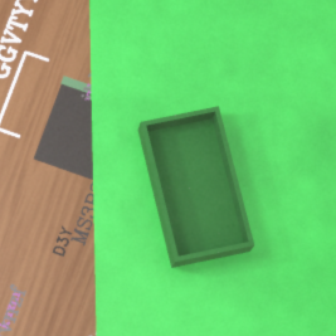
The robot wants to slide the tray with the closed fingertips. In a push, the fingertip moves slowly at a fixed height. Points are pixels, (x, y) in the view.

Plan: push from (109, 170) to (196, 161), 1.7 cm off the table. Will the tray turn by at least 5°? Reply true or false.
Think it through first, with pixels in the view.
In the view, it goes mostly right.
The center of mass is at (194, 188). Projected to the push's height, it's at (196, 184).
The push's line passes above the center of mass.
Pushing right, above the center of mass, turns it clockwise.
Answer: true
